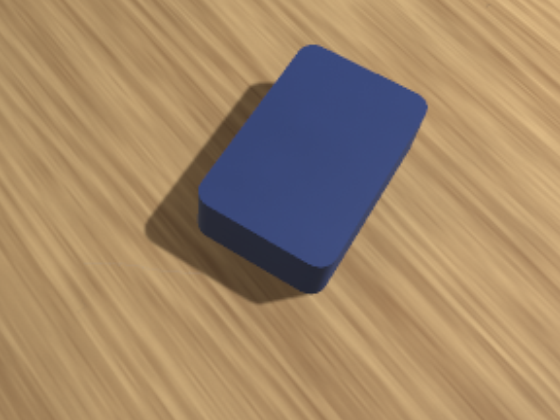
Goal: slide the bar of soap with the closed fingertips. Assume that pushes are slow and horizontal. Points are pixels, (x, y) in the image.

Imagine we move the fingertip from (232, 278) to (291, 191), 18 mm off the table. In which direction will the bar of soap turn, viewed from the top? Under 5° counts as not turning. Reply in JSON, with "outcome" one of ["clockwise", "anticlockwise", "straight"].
{"outcome": "straight"}
